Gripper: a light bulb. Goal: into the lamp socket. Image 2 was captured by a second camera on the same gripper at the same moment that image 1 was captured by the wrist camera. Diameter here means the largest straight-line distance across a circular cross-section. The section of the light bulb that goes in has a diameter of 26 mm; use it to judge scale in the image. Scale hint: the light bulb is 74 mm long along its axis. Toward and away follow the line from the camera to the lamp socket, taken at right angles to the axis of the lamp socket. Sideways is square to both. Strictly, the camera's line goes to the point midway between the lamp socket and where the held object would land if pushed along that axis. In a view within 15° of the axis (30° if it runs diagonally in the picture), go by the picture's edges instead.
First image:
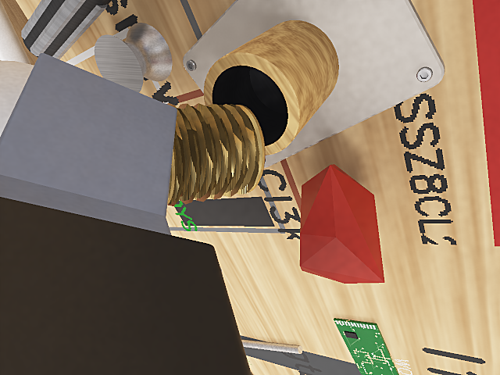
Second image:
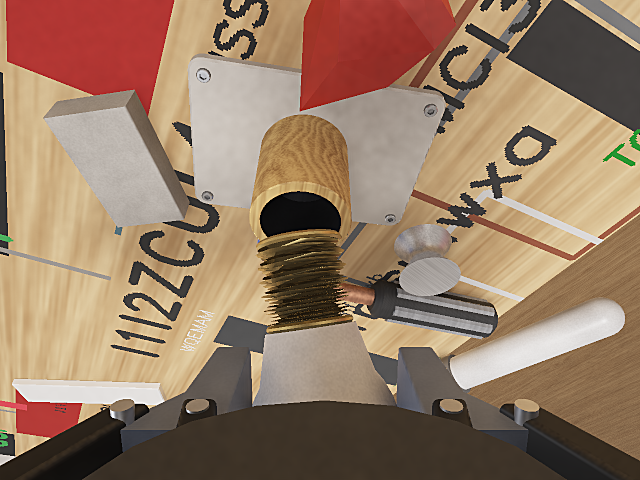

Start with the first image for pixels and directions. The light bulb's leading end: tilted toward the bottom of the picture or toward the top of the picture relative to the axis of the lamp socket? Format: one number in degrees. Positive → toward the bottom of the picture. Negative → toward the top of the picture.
33
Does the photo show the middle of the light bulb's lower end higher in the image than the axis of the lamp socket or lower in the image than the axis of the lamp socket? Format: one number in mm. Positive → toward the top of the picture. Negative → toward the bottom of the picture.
-7.4
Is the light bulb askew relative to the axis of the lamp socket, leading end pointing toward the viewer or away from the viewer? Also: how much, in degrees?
11 degrees toward
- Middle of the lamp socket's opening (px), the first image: [248, 108]
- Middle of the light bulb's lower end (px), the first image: [241, 149]
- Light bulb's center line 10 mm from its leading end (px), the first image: [210, 152]
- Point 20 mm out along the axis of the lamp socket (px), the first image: [213, 139]
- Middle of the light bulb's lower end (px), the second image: [298, 238]
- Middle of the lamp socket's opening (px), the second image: [300, 222]
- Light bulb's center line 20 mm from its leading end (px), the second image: [307, 306]
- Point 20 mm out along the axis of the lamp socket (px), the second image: [298, 269]
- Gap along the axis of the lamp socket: 14.7 mm
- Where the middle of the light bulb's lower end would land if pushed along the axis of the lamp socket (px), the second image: [300, 205]
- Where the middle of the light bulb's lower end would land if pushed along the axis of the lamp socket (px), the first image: [264, 126]
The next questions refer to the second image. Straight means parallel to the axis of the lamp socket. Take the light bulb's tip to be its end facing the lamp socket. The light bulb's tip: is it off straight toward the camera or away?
Toward, by 33°.
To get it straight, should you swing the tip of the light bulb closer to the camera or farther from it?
farther
